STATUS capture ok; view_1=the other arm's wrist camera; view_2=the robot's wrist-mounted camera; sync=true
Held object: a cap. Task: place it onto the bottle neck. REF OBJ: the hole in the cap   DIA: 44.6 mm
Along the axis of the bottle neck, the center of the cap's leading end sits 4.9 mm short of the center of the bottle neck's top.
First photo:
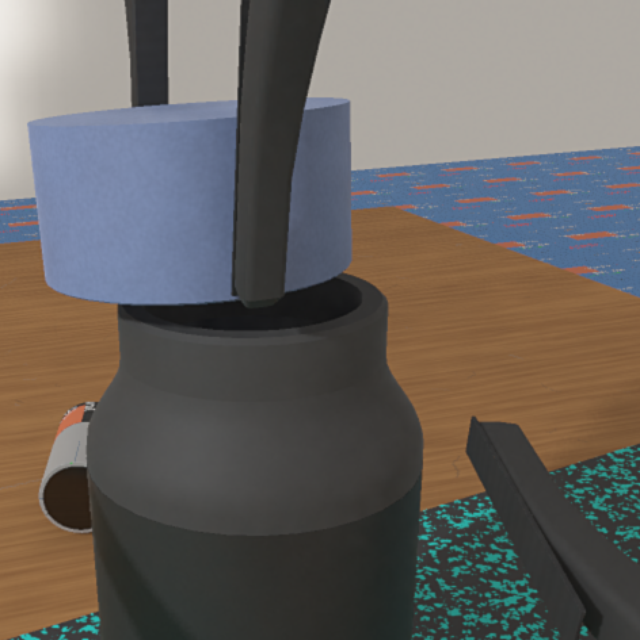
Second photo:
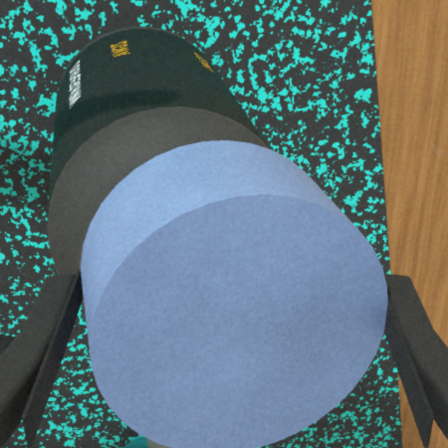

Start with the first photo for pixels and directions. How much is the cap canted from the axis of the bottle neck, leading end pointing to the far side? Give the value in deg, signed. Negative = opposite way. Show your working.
If it were straight, the cap would be seen about 75° from end-on
It's seen about 78° from end-on
Its rear end leans 78 - 75 = 3° to the far side, so its leading end points to the near side
Final answer: -3
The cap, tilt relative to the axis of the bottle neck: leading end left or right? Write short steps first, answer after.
Leading end at (197, 266)
20 mm back along its center line: (189, 141)
If it were straight, that would be at (193, 141)
The difference has a component of 4.1 px left
At about 6.41 px/mm, that's 4.1 / 6.41 = 0.6 mm
Its rear end leans asin(0.6 / 20) = 2° that way, so its leading end points right
Final answer: Right
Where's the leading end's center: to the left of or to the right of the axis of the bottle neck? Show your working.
Leading end at (197, 266), bottle neck at (250, 295)
Gap along the axis ≈ 4.9 mm
Pushed straight on, it lands at (198, 295)
Its miss has a component of 52.4 px left
Scale that way ≈ 6.09 px/mm
Offset = 52.4 / 6.09 = 8.6 mm
Final answer: Left
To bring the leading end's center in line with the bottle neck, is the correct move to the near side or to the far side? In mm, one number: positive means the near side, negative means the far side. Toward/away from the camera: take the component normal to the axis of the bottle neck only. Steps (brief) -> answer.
The first photo: leading end at (197, 266), bottle neck at (250, 295)
The second photo: leading end at (212, 263), bottle neck at (190, 286)
Let g be the gap along the axis, d the offset away from the first photo's camera, and s the offset to the right in the first photo
s ≈ -8.6 mm
In the first photo it looks 5.0 mm out along the axis: 0.96 g + 0.28 d + 0.01 s = 5.0
In the second photo it looks 5.2 mm across the axis (right is positive): 0.87 d - 0.49 s = 5.2
Solving: g = 5.0 mm, d = 1.1 mm
Final answer: +1.1
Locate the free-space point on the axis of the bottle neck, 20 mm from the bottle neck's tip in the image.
(249, 172)
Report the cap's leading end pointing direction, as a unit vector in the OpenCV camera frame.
[0.07, 0.94, 0.32]
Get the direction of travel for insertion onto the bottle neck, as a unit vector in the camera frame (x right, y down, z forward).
[0.04, 0.93, 0.36]
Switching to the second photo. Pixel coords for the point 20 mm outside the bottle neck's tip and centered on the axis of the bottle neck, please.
(207, 345)
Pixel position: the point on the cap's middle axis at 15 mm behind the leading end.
(231, 304)
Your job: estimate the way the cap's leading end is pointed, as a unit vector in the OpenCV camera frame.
[-0.24, -0.45, 0.86]
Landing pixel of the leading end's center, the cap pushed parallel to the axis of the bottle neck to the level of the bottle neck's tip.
(207, 250)
